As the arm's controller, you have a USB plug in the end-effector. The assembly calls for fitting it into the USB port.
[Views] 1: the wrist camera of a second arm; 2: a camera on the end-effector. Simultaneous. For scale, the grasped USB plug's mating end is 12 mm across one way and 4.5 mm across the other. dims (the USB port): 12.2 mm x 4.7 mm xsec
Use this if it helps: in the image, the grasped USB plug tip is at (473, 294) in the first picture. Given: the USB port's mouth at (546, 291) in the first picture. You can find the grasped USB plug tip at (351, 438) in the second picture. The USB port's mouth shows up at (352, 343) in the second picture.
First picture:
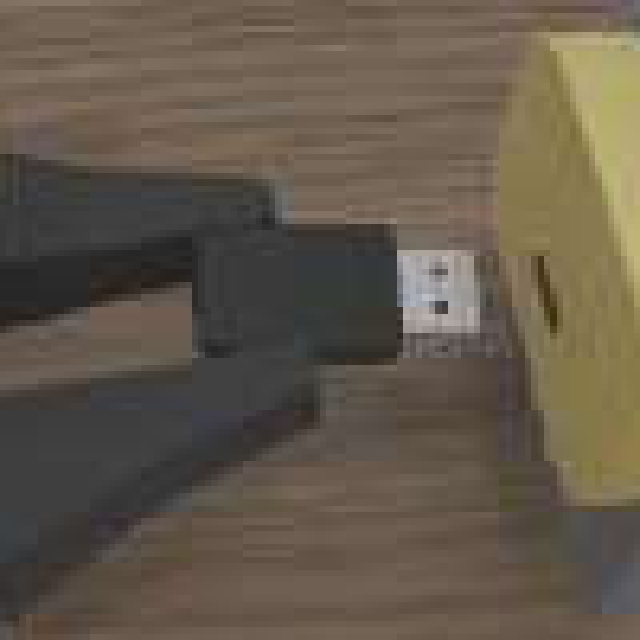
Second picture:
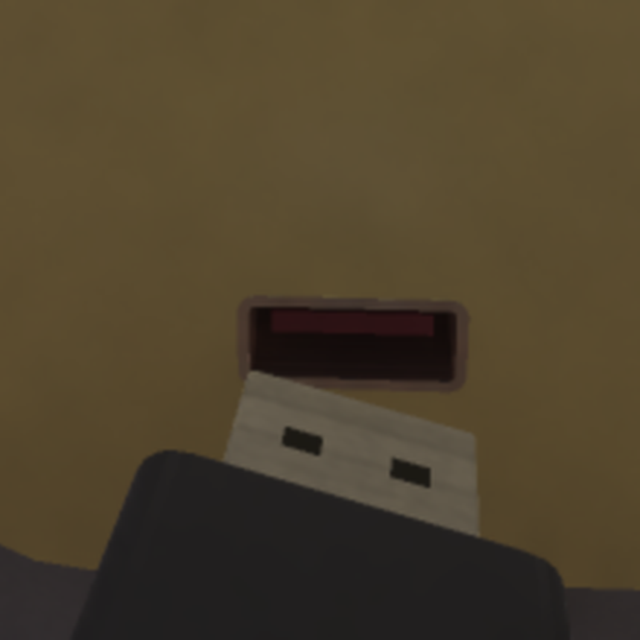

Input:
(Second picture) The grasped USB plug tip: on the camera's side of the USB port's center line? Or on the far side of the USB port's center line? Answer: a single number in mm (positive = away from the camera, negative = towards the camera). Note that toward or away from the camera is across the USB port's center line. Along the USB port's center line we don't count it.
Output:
-1.5
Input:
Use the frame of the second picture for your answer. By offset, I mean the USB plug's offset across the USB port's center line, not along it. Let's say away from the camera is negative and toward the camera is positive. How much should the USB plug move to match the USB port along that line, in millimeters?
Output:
-1.5 mm
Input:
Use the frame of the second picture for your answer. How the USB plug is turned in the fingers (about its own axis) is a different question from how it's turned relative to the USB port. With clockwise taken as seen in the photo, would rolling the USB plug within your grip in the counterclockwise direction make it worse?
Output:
No
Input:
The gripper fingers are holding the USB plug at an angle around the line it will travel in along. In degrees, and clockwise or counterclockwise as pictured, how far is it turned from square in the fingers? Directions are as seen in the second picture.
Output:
14 degrees, clockwise
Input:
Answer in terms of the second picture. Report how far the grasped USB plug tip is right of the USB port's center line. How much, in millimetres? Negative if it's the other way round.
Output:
0.0
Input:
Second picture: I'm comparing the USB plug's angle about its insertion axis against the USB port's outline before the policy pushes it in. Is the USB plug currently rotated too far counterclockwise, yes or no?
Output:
No.
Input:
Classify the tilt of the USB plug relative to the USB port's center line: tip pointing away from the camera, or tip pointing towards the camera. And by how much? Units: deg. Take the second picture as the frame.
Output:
7 degrees away
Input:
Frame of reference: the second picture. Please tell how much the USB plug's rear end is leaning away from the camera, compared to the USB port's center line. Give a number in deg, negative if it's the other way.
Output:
-7
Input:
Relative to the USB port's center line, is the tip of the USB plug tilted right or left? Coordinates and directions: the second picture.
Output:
right
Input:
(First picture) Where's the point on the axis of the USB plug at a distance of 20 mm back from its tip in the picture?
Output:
(337, 294)
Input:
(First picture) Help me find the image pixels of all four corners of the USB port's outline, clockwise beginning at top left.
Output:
(539, 247), (560, 320), (553, 336), (533, 264)
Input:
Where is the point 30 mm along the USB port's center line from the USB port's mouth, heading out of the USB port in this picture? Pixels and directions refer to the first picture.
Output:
(344, 314)
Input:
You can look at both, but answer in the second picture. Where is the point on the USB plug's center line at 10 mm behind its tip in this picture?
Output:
(337, 551)
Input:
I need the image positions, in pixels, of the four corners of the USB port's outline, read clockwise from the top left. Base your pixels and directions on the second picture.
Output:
(249, 305), (457, 311), (454, 382), (249, 376)
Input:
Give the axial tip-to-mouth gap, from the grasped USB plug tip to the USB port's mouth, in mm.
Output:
11.3
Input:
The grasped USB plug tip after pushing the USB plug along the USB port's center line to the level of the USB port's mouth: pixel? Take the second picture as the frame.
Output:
(353, 321)
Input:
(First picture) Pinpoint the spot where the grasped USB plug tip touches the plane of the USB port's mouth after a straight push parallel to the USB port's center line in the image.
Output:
(548, 286)
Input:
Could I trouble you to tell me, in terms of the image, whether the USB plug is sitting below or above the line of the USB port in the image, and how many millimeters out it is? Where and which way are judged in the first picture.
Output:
Above, 0.7 mm
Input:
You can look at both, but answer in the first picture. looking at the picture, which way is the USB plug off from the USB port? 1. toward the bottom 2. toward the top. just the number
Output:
2
